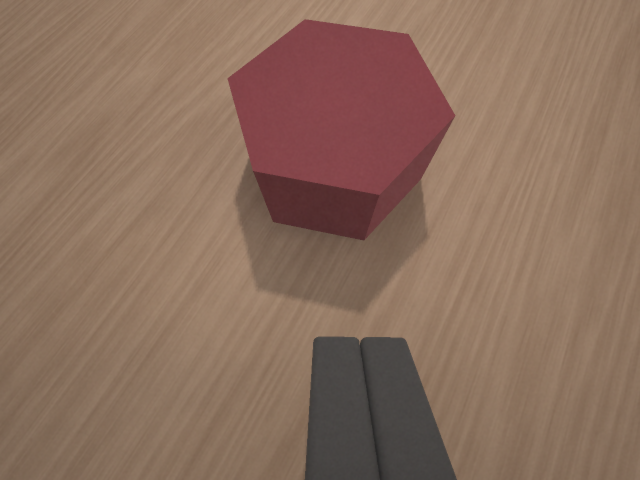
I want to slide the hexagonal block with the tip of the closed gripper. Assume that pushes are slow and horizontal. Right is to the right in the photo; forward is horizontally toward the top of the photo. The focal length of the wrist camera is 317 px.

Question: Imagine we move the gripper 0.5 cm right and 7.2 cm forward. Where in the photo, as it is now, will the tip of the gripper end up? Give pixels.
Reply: (364, 164)

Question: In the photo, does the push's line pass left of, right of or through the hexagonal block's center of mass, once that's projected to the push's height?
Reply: Right of it

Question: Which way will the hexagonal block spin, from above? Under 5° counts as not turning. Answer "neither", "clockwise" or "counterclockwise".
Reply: counterclockwise

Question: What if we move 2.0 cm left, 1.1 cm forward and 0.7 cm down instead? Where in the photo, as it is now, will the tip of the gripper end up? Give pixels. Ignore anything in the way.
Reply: (294, 333)

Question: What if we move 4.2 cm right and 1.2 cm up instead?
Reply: (519, 370)

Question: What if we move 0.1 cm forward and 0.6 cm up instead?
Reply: (360, 364)
